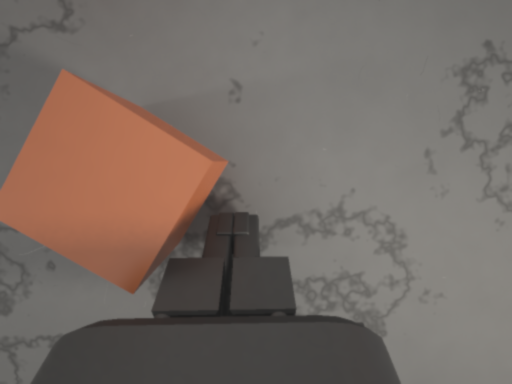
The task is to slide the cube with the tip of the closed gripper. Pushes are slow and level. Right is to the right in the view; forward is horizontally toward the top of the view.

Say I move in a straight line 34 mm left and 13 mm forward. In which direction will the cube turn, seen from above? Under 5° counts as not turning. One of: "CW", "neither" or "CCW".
CW

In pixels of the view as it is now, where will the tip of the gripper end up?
[171, 203]
